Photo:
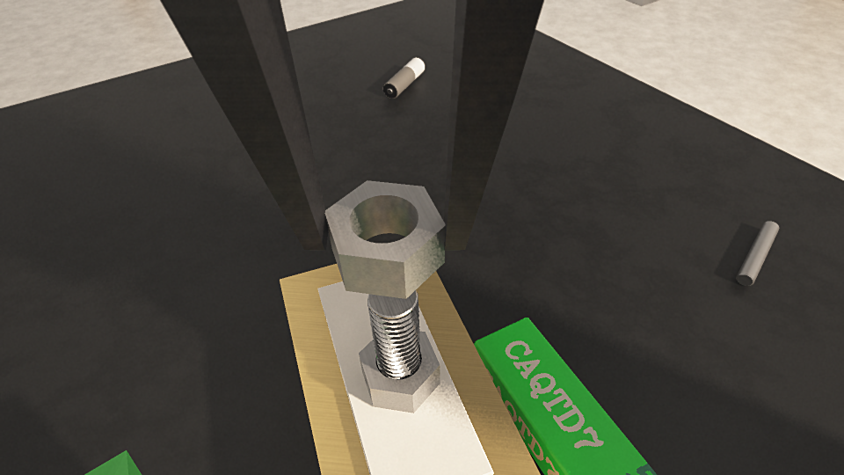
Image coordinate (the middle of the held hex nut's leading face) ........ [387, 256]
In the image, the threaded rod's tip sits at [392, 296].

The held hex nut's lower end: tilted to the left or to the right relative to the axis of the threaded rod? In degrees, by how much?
0°
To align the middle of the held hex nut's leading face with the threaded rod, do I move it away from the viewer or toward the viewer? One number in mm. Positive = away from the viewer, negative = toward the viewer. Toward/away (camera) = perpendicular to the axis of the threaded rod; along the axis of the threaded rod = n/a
+8.5
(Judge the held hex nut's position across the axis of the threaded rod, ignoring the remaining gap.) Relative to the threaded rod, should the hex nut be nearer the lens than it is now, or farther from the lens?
Farther
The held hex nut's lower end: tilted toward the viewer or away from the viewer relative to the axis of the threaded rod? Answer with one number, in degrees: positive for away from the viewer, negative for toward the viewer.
+1
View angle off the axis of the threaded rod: 39°
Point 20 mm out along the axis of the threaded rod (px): [388, 251]
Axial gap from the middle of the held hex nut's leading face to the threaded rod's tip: 27.4 mm
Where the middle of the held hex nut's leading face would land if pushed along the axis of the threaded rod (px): [394, 319]
